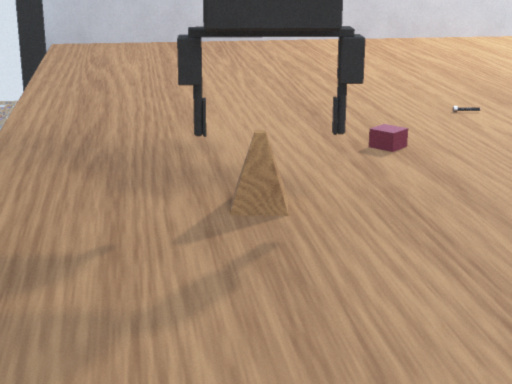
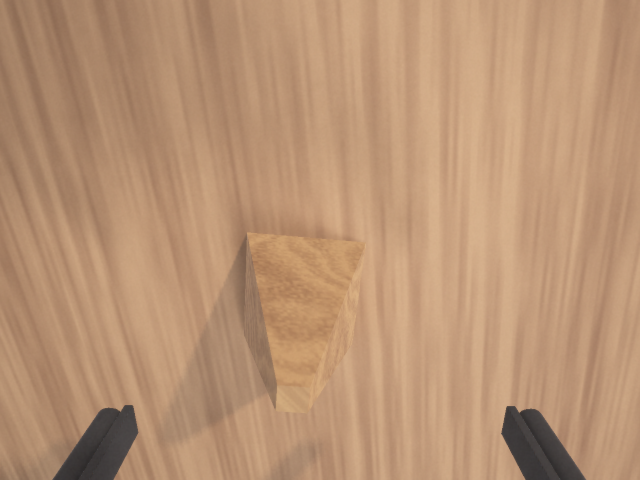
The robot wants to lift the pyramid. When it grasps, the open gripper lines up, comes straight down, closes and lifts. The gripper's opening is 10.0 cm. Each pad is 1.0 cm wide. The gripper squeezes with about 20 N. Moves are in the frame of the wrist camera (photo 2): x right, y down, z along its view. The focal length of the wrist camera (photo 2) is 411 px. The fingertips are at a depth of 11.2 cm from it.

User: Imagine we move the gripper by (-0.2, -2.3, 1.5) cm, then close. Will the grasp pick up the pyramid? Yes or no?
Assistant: Yes
